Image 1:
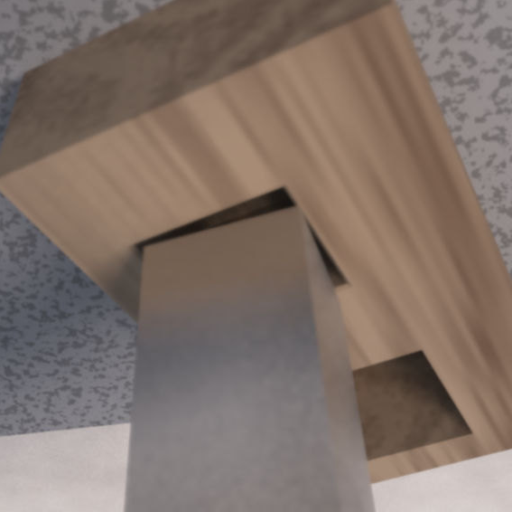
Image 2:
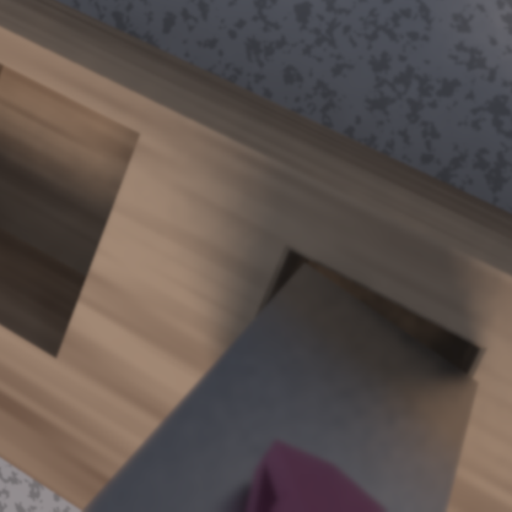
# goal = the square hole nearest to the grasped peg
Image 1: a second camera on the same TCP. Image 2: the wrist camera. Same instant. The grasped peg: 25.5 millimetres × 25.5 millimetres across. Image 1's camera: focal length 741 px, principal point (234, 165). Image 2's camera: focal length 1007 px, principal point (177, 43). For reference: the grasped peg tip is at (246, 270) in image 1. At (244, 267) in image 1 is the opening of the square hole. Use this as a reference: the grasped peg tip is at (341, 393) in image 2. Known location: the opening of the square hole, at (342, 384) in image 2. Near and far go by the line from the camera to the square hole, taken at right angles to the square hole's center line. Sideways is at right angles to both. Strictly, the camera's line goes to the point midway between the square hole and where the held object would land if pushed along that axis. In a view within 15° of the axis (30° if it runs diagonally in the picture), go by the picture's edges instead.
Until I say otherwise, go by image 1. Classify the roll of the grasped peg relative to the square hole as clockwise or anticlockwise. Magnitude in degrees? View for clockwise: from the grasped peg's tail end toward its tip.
8° clockwise
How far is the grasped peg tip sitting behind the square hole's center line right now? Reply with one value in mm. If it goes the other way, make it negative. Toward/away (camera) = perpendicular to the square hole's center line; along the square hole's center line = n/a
-0.5
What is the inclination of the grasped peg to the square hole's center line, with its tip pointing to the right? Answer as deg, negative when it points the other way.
0
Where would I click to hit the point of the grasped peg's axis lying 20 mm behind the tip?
(252, 377)
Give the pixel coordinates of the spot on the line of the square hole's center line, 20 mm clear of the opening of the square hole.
(249, 372)
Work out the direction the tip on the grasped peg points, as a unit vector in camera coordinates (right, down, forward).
[-0.03, -0.67, 0.74]
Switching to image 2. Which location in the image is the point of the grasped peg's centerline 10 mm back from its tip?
(322, 426)
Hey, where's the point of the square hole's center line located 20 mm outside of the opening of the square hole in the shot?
(302, 455)
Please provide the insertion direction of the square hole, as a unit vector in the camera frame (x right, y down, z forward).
[0.38, -0.09, 0.92]
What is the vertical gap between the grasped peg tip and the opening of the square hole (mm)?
1.2
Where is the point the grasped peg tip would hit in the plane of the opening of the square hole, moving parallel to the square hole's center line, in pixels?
(343, 389)
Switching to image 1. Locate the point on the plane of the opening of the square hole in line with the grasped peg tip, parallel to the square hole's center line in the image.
(245, 265)
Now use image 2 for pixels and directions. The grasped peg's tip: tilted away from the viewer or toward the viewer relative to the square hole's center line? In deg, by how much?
0°
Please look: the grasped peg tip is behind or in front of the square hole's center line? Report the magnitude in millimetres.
0.5 mm behind
